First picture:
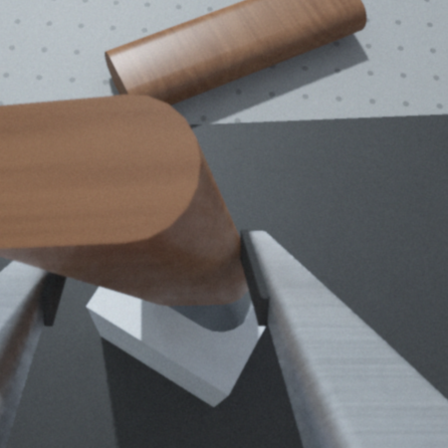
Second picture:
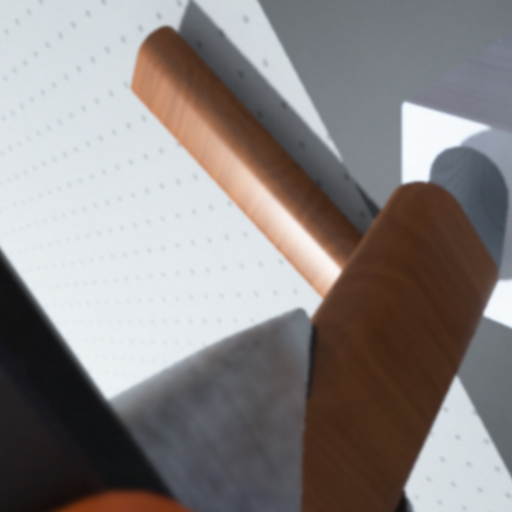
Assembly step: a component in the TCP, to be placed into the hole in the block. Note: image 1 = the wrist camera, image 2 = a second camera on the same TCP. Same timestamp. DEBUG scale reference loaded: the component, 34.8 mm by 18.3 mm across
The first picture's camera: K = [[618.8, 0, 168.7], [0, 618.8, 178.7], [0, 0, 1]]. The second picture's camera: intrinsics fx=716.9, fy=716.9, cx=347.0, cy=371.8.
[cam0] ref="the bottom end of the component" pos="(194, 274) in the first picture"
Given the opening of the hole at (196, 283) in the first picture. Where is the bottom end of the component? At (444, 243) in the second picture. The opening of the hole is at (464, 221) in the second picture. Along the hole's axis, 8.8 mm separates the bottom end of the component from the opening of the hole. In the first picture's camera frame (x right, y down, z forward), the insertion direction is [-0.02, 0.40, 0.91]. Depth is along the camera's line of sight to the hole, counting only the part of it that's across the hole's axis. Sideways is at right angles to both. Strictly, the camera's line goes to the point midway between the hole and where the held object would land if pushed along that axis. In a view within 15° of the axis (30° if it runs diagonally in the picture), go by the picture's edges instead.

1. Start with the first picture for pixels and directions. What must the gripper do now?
Tilt the component's tail end 11° right and 9° up in the image, pivoting on its tip. Roll it 31° clockwise, as seen from its tail end. Then guide it straight in.
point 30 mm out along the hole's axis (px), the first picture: (202, 255)
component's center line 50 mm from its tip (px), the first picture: (162, 250)
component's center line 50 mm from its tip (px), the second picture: (356, 403)
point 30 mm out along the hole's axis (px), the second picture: (390, 286)
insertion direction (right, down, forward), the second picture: [0.62, -0.58, 0.53]
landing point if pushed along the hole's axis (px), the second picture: (464, 225)
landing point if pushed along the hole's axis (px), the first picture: (192, 281)
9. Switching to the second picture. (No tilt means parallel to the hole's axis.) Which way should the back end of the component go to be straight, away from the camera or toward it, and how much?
Away from the camera, 4 degrees.
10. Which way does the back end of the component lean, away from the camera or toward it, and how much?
Toward the camera, 4 degrees.
